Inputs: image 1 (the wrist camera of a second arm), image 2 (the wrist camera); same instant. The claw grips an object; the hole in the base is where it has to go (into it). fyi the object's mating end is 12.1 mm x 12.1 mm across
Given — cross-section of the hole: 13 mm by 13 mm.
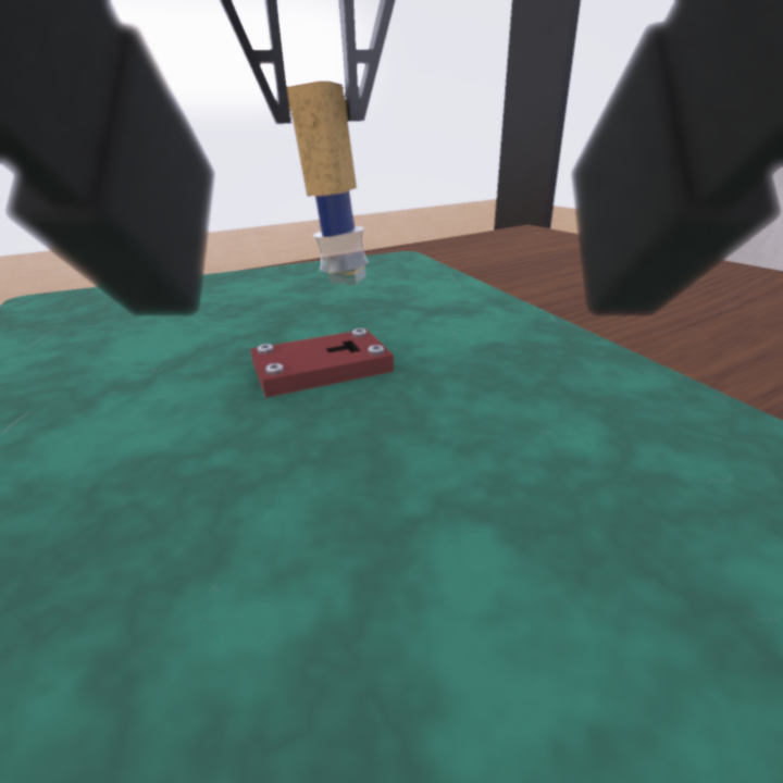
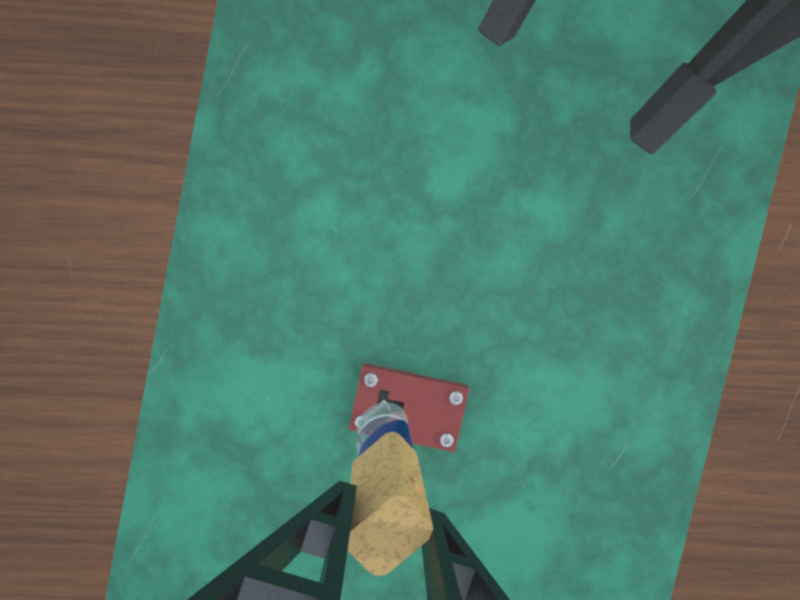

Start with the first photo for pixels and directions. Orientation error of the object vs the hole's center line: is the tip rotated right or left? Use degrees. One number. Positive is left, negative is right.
-5
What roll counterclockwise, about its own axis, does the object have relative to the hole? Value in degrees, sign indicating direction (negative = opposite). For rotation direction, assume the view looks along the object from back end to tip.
-37
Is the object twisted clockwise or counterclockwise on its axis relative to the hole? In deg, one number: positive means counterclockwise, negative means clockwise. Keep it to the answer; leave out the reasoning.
-37
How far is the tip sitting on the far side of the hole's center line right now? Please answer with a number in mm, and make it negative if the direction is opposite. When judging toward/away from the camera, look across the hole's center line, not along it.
-1.5
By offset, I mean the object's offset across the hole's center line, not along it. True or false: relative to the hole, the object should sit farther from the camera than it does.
True
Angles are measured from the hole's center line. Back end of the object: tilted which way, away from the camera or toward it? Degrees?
Away from the camera, 3°
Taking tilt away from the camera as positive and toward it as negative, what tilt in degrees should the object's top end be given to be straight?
-3°
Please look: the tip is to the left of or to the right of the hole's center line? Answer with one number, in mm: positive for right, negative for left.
3.9
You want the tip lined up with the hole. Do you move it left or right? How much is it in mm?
left, 3.9 mm
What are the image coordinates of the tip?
[346, 281]
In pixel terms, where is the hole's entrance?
[341, 348]
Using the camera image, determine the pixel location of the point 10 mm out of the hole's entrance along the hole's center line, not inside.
[340, 325]
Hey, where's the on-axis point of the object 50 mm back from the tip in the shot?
[323, 139]
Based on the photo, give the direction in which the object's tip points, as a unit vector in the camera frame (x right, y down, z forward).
[0.12, 0.89, 0.44]
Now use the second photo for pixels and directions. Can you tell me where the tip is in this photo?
[382, 419]
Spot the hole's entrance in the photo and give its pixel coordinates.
[390, 404]
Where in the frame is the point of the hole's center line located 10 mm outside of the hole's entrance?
[389, 411]
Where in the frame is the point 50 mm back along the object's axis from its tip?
[386, 495]
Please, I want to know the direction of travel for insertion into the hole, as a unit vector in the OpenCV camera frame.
[-0.01, -0.04, 1.00]
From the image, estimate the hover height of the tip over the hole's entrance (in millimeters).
28.8 mm
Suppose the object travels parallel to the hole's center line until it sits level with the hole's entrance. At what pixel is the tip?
[384, 398]
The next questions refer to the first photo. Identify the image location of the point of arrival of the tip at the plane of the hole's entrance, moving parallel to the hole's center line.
[351, 348]
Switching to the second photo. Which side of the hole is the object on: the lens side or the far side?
the lens side
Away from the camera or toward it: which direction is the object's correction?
Away from the camera.
